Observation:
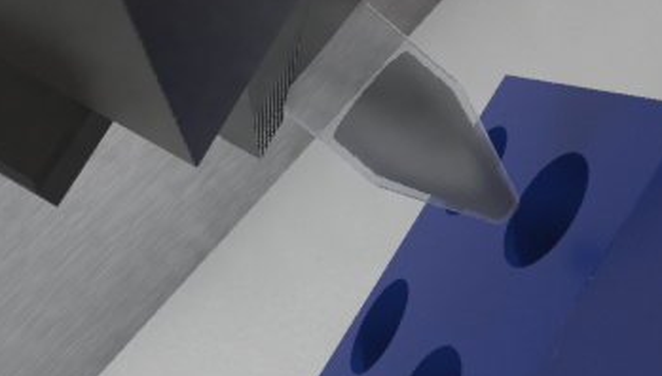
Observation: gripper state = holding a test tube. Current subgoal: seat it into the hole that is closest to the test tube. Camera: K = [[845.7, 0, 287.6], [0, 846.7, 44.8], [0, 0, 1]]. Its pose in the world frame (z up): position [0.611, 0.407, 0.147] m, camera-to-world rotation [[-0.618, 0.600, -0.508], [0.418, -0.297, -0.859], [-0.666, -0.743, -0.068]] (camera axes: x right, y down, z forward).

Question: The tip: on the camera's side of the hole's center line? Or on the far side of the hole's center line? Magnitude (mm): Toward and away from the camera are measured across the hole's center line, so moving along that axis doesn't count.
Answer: 5.9 mm to the camera's side

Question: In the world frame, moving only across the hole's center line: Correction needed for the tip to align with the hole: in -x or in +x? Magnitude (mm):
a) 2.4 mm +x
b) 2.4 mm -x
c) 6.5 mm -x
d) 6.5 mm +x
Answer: c

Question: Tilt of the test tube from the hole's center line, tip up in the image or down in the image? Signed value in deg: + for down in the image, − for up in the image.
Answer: 8

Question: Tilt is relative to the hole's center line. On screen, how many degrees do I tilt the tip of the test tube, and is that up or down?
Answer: 8°, up

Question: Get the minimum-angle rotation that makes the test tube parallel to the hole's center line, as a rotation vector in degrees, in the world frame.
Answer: [2, 8, 1]

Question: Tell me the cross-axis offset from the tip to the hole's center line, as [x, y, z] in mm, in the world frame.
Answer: [-6.5, -3.2, 1.2]

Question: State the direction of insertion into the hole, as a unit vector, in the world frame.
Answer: [-0.24, 0.13, -0.96]

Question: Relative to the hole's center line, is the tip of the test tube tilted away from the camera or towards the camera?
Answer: Towards

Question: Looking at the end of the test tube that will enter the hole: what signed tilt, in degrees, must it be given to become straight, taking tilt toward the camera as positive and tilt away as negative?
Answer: -3°

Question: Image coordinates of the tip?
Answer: [508, 211]

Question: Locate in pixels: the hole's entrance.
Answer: [544, 208]

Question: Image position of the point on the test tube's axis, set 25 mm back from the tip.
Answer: [412, 130]

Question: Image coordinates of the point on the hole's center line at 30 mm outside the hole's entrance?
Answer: [423, 133]

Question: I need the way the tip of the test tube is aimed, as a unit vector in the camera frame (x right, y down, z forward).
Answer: [0.76, 0.65, 0.03]

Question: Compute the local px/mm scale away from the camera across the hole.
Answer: 2.1

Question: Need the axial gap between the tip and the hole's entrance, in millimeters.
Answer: 8.7

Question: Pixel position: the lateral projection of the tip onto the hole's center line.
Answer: [509, 187]

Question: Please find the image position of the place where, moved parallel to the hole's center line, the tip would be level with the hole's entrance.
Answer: [543, 233]
